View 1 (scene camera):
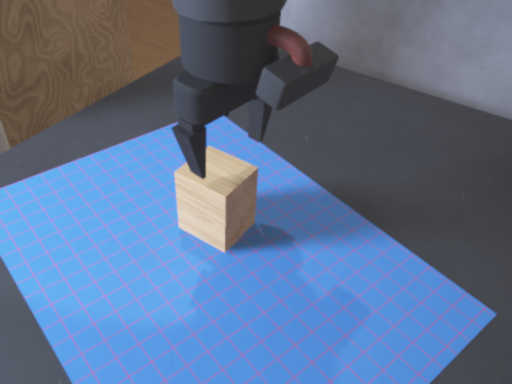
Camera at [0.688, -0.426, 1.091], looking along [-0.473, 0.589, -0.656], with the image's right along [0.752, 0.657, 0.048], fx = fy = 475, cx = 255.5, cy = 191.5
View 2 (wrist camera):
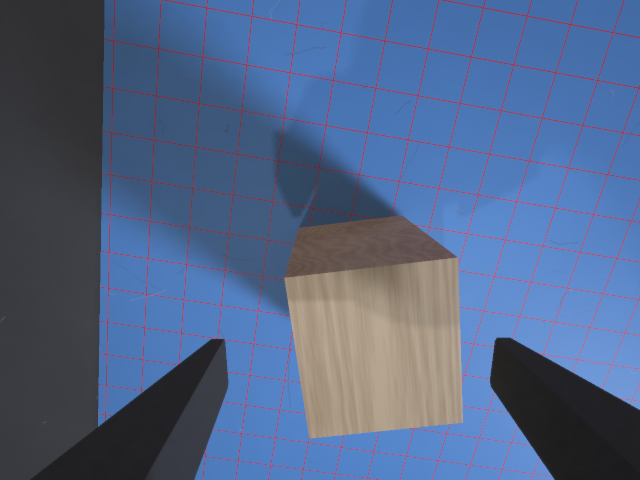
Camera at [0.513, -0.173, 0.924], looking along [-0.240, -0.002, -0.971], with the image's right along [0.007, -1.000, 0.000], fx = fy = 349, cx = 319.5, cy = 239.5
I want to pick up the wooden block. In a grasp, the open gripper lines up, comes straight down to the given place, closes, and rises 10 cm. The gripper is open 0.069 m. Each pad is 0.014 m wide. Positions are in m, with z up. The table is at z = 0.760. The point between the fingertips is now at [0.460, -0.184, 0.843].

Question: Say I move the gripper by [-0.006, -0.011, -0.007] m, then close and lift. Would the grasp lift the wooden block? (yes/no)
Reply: no

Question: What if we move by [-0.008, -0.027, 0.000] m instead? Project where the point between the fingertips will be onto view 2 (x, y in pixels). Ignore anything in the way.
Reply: [460, 388]

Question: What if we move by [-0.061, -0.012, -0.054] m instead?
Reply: [368, 412]
